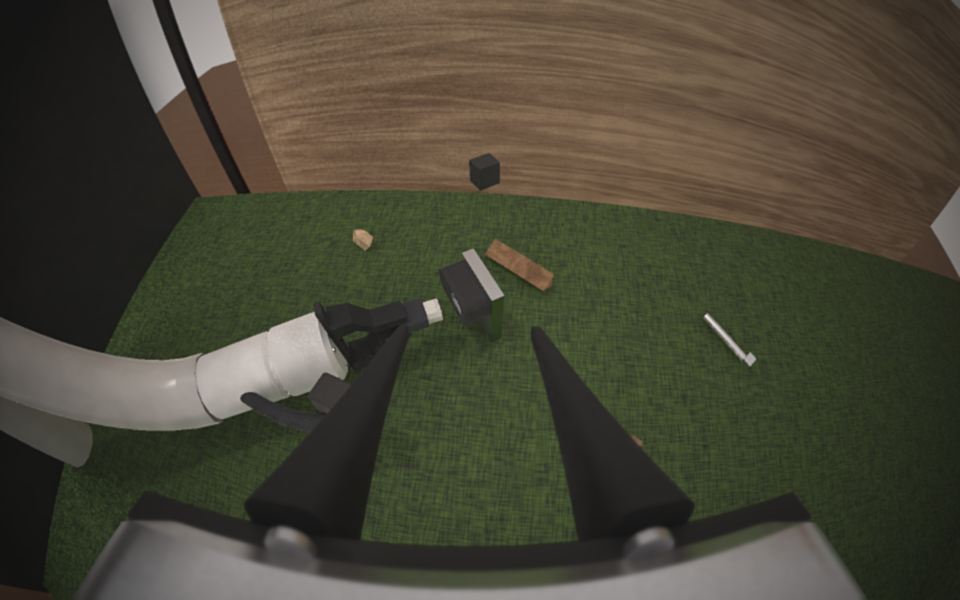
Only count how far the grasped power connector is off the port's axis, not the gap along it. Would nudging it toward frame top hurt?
Yes

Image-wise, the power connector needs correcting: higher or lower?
Lower

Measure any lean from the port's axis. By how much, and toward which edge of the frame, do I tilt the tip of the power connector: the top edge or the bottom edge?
6° toward the top edge
